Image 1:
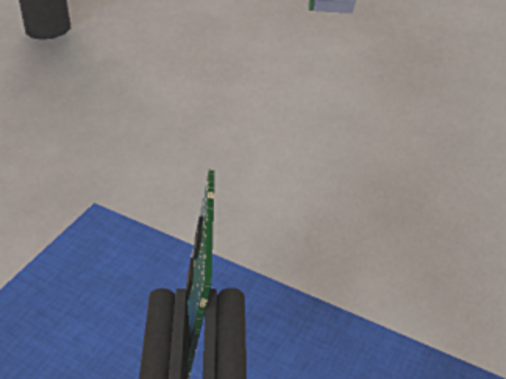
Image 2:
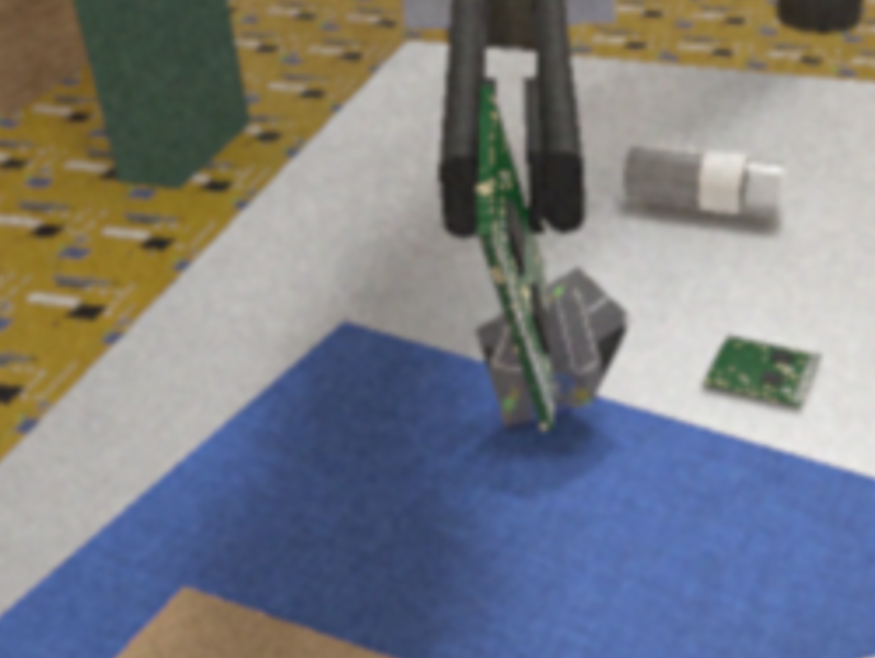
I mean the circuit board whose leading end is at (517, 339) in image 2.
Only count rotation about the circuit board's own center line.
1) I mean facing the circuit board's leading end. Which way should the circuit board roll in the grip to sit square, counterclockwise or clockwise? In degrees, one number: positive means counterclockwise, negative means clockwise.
-11
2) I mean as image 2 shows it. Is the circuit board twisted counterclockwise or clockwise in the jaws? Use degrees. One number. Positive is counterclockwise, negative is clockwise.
11
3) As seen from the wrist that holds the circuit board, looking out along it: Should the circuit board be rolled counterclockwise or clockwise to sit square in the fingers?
Counterclockwise
